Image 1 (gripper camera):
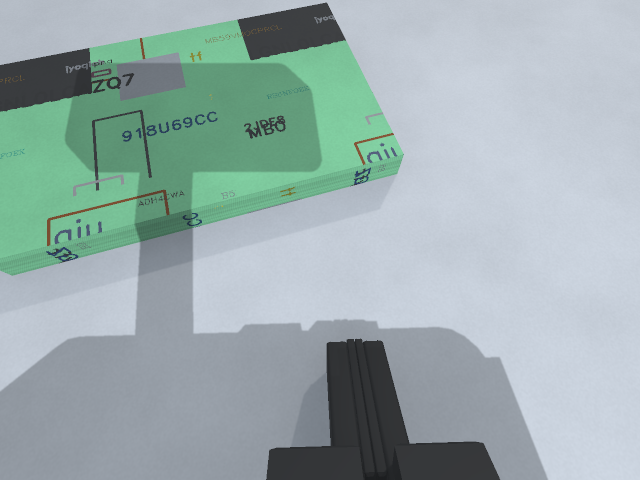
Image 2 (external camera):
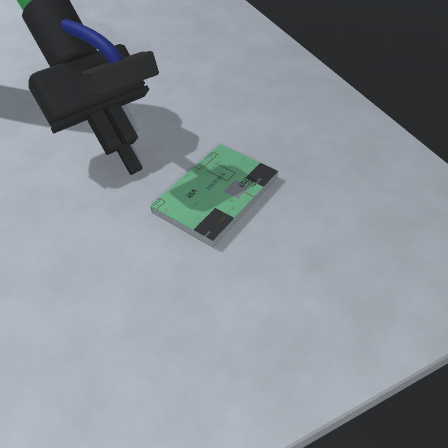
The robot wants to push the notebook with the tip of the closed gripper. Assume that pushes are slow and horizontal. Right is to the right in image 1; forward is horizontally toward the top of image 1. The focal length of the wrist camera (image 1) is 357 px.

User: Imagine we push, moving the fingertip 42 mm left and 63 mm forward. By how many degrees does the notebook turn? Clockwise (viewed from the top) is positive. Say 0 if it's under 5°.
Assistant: 0

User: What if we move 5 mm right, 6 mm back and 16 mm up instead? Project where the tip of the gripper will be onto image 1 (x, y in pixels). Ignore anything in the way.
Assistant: (385, 370)

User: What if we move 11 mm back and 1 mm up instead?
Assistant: (355, 399)
